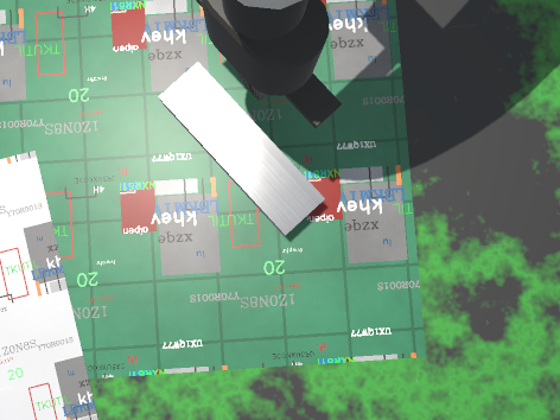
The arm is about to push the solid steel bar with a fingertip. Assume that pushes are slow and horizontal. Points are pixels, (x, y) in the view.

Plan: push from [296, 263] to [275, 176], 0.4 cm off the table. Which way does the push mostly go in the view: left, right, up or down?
up

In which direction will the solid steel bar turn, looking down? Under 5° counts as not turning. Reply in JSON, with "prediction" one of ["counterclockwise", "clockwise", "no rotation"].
{"prediction": "counterclockwise"}
